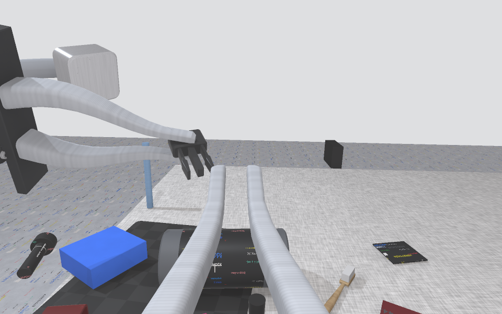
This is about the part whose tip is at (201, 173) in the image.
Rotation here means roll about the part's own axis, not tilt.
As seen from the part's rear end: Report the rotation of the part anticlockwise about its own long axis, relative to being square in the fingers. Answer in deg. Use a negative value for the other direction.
-5

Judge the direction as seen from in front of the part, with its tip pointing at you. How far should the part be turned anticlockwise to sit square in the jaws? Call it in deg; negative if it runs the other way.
-5

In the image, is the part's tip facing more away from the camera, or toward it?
Toward
